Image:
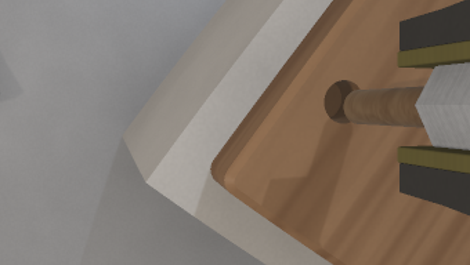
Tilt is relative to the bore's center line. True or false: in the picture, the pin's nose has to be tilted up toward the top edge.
True
